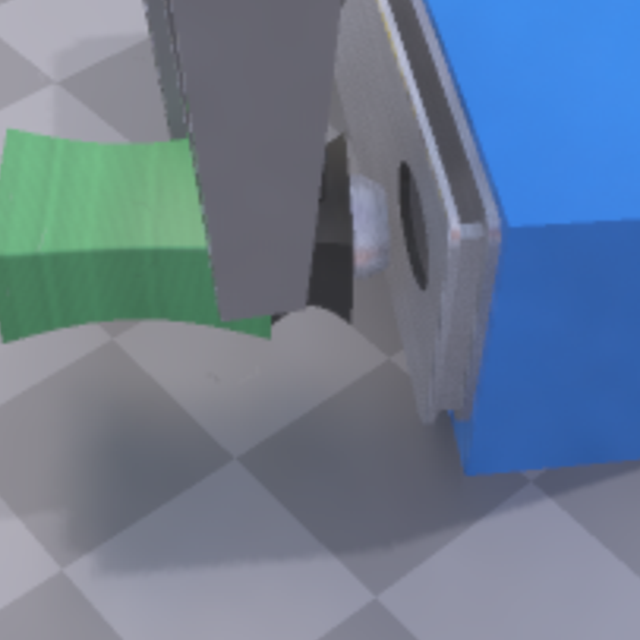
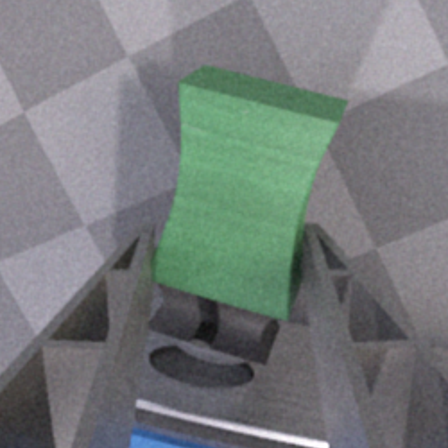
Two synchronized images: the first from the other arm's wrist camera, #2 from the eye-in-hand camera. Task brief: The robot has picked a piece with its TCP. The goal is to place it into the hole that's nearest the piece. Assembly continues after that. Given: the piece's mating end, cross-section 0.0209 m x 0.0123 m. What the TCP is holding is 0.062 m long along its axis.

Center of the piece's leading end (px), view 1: (385, 226)
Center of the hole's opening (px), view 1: (413, 224)
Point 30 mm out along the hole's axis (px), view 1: (226, 239)
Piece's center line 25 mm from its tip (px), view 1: (230, 228)
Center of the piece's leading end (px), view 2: (209, 349)
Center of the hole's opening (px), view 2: (201, 365)
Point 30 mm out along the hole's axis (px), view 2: (211, 249)
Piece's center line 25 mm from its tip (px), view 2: (231, 254)
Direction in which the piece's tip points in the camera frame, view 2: [-0.19, 0.95, 0.23]
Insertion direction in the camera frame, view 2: [-0.09, 0.97, 0.22]
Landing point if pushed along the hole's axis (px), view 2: (208, 364)
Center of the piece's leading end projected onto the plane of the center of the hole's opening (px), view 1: (410, 224)
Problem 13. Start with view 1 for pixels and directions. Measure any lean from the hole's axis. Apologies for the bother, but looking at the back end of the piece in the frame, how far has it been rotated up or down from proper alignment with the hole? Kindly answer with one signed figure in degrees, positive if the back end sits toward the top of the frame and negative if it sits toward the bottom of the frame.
+4°
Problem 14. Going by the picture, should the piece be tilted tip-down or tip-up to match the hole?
tip-up
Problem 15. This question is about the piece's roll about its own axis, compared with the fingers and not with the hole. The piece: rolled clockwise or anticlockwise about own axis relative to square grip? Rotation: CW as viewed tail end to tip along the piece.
Clockwise
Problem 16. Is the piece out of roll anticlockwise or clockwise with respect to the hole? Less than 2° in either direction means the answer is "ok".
ok
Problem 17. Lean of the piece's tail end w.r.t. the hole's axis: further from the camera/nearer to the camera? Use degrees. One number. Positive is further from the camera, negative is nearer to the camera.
5
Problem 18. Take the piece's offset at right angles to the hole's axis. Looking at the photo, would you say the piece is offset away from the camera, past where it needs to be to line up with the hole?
Yes
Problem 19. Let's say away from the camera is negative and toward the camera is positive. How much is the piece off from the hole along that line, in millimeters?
-1.9 mm
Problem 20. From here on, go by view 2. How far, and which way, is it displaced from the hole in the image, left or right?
1.7 mm right
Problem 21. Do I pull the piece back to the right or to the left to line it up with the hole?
left
